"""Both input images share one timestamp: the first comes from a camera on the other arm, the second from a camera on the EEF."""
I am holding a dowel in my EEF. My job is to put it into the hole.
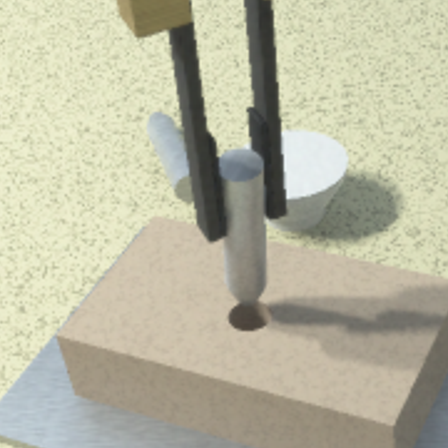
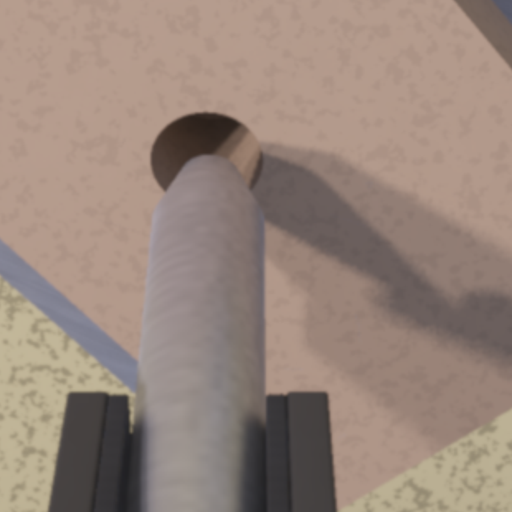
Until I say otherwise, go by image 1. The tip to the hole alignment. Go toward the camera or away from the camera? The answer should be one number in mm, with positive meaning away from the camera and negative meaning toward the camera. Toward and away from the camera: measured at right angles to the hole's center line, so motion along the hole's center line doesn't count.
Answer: -1.9
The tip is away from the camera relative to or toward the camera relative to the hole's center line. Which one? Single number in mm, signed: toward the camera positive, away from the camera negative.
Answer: -1.9
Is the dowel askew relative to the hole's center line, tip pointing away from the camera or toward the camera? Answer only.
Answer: Away
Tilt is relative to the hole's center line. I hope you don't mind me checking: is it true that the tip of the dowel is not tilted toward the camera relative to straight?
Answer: Yes
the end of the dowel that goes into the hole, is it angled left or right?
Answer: left
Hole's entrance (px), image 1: (250, 315)
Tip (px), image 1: (247, 296)
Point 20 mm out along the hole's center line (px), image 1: (243, 268)
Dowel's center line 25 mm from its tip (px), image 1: (244, 245)
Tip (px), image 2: (210, 176)
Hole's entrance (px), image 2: (206, 161)
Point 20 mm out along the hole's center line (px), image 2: (200, 256)
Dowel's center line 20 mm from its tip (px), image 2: (204, 304)
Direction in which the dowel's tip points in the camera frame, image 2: [0.01, -0.60, 0.80]
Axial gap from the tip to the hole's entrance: 6.4 mm
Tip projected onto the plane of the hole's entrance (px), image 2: (211, 148)
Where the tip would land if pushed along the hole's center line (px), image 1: (249, 311)
